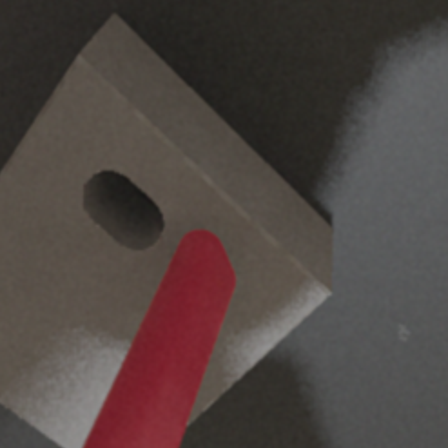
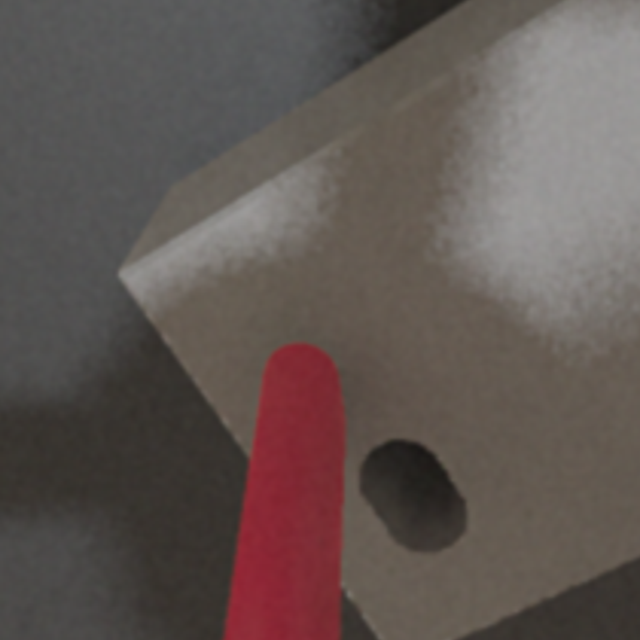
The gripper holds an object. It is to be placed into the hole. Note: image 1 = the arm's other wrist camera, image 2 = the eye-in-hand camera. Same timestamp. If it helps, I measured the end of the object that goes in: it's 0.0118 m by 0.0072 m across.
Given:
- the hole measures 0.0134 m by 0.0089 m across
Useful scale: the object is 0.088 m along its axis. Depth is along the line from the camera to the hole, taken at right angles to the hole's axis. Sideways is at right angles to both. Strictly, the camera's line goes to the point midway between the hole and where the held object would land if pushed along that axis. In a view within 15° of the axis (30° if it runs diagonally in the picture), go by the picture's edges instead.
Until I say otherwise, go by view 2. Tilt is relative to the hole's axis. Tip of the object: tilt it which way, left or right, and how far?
5° to the right
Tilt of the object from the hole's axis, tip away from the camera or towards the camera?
Away
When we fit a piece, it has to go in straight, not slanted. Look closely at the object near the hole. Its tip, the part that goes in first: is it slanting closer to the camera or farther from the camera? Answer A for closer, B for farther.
B
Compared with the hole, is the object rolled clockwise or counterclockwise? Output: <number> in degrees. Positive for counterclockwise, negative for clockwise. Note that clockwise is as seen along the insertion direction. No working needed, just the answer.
-25
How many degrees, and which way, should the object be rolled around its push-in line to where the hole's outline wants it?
25° counterclockwise.
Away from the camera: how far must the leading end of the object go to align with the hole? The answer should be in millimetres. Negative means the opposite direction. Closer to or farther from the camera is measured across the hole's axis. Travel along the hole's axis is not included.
8.2
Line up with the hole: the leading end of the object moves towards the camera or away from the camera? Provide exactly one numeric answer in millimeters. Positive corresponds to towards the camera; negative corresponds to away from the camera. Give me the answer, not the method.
-8.2
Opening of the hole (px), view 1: (123, 212)
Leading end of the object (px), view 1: (207, 265)
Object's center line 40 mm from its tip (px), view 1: (143, 420)
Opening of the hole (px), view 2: (414, 498)
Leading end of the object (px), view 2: (305, 402)
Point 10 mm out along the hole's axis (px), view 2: (406, 549)
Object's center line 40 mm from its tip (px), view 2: (286, 628)
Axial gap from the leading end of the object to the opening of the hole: 1.9 mm
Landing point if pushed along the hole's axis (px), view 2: (307, 394)
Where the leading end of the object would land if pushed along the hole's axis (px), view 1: (208, 260)
